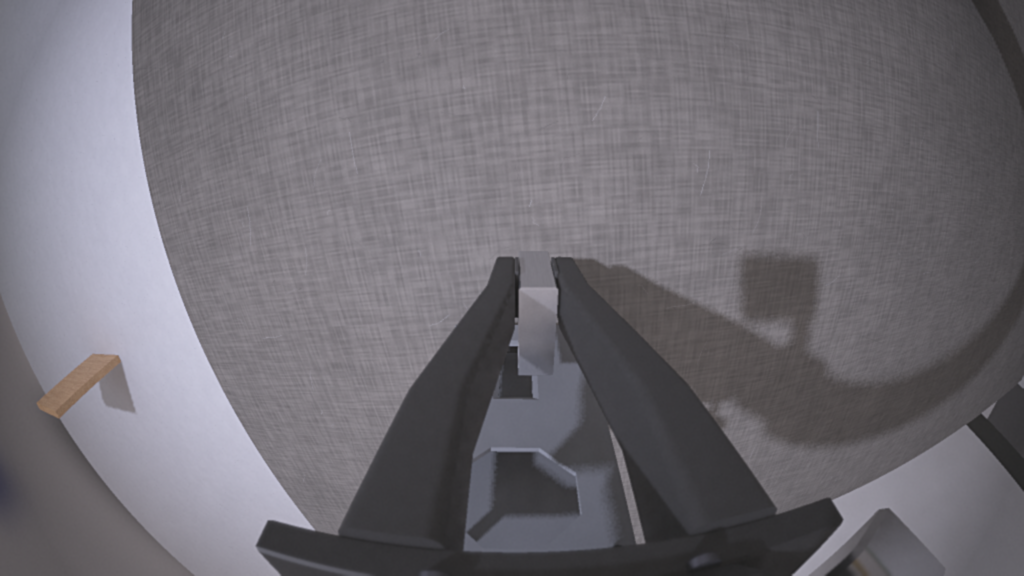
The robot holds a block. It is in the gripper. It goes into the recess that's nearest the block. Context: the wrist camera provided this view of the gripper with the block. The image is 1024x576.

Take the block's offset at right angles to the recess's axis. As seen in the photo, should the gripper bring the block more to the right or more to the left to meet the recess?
It should bring it more to the left.
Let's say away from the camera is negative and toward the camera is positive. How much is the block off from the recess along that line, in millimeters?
+2.0 mm
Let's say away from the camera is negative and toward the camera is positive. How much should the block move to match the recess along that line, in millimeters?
-2.0 mm
